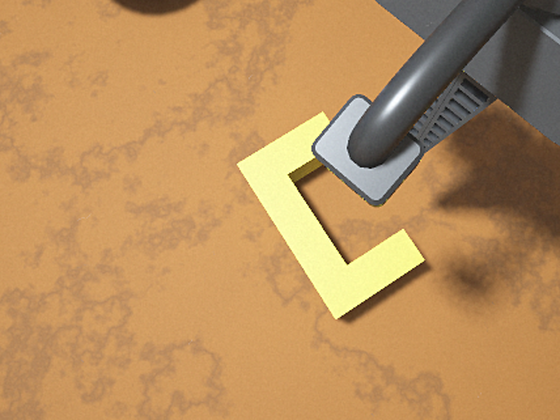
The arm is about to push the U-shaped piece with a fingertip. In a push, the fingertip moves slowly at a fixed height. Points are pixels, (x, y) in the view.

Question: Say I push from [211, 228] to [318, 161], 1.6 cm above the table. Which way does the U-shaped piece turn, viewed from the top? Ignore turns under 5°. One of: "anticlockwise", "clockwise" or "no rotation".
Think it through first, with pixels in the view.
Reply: In the view, it goes mostly right.
The center of mass is at [319, 221].
The push's line passes above the center of mass.
Pushing right, above the center of mass, turns it clockwise.
Answer: clockwise
